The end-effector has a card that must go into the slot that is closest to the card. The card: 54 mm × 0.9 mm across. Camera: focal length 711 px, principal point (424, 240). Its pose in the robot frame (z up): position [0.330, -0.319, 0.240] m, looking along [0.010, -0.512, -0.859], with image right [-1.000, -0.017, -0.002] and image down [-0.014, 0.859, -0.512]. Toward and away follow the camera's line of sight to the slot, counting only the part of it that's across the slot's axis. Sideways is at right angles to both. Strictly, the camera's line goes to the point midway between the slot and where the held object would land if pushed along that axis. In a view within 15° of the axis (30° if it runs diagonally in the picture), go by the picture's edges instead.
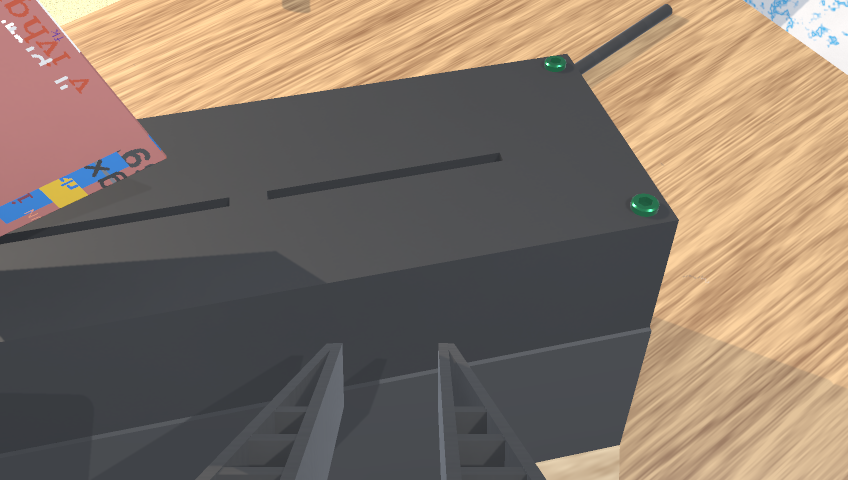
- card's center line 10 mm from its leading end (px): (19, 179)
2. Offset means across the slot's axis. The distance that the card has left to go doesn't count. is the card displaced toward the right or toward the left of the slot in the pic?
toward the left
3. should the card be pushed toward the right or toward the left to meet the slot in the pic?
toward the right
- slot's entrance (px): (104, 222)
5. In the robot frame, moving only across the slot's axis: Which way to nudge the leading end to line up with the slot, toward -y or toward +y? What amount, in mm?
-y, 6.2 mm
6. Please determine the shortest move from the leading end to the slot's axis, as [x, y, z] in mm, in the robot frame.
[-5.4, -6.2, -1.3]
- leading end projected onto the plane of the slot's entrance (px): (71, 242)
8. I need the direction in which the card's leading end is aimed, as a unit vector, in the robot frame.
[-0.32, 0.15, -0.94]
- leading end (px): (53, 211)
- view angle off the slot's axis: 53°
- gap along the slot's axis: 9.5 mm
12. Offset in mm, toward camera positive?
2.0 mm
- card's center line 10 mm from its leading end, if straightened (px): (32, 174)
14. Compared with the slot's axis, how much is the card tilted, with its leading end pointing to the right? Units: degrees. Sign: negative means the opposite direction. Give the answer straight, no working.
+15
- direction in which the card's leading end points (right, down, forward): [0.31, 0.62, 0.72]
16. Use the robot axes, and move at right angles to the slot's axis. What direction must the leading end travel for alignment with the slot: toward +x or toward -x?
-x
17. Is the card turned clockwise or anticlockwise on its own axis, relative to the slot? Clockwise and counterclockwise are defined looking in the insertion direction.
anticlockwise
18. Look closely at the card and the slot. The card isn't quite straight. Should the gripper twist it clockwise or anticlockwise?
clockwise
